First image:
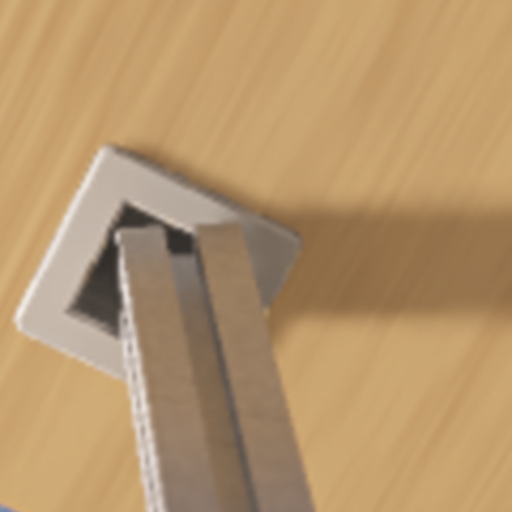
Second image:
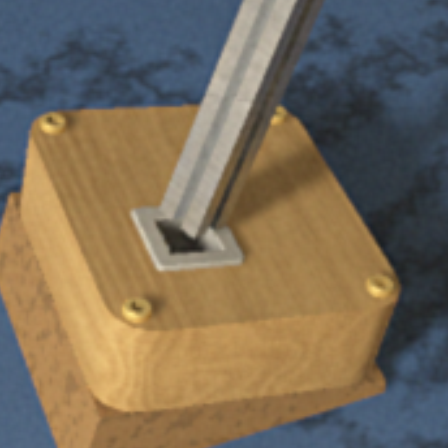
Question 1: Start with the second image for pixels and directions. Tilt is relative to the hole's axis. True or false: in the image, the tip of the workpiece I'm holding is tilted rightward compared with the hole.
False
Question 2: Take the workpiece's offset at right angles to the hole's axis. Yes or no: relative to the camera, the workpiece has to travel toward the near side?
Yes
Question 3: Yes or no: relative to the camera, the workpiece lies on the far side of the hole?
Yes
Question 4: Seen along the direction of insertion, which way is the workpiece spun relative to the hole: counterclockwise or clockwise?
It's spun counterclockwise.
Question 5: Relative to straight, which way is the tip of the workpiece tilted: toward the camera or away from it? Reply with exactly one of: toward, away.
toward
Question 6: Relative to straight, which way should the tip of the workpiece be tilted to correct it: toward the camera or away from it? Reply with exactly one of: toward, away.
away
